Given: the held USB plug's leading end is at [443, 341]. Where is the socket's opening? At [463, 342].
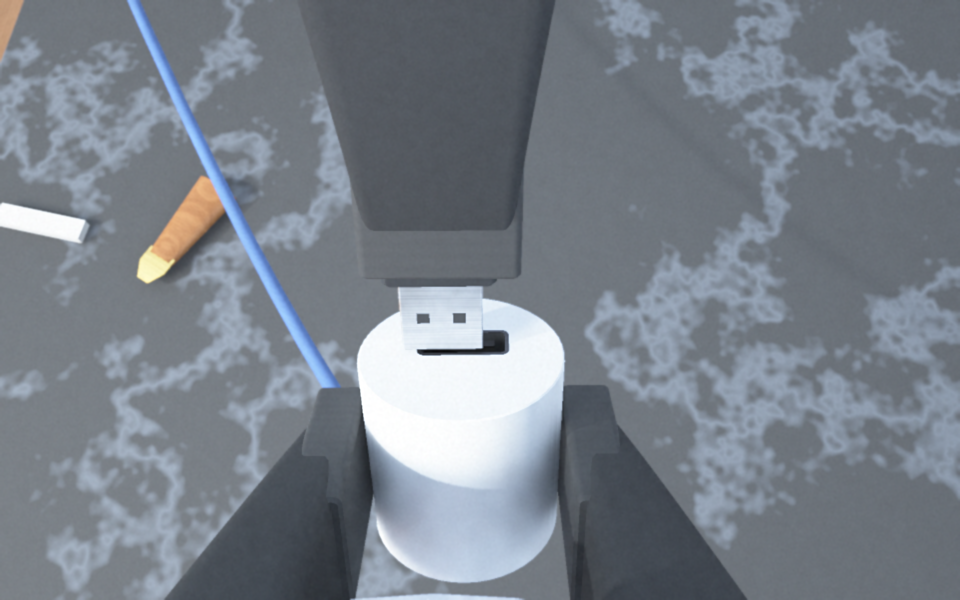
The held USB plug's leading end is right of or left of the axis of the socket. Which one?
Left

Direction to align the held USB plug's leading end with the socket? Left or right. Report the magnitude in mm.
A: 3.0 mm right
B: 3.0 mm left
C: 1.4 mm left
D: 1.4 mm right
A

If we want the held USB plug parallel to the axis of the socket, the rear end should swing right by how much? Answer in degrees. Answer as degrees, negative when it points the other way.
0

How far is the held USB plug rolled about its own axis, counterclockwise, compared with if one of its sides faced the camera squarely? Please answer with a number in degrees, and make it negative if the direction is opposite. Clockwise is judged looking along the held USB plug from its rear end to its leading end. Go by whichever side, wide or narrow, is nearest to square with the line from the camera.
-4

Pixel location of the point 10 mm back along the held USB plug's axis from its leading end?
[440, 285]

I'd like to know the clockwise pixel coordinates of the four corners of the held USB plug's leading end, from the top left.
[405, 332], [483, 332], [483, 349], [402, 350]

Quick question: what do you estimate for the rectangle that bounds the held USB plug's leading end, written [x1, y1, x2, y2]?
[402, 332, 483, 350]

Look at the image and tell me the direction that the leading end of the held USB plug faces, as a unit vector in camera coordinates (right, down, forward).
[0.02, 0.84, 0.54]

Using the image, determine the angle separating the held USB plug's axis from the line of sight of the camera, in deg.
54

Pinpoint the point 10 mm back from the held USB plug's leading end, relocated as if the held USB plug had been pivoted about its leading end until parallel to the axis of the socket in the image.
[440, 285]

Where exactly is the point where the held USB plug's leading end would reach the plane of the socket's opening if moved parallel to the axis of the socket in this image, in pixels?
[443, 344]

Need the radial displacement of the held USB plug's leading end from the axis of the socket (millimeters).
3.0
